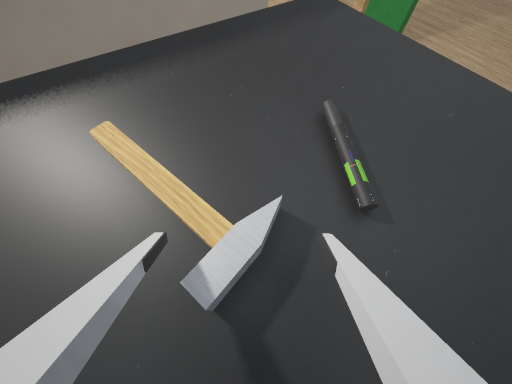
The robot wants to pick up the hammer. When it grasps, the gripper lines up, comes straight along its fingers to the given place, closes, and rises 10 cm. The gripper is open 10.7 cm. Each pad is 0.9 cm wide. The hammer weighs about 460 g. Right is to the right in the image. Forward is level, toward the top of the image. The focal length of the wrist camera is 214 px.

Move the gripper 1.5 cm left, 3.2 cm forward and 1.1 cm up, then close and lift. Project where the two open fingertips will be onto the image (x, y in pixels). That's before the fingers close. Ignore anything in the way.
(150, 189) and (296, 190)

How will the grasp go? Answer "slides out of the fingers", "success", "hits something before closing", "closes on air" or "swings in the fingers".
closes on air

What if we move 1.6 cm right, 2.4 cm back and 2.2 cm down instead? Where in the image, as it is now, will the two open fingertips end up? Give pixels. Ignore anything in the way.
(192, 278) and (337, 279)

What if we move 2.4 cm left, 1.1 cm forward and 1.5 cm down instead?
(146, 228) and (281, 229)
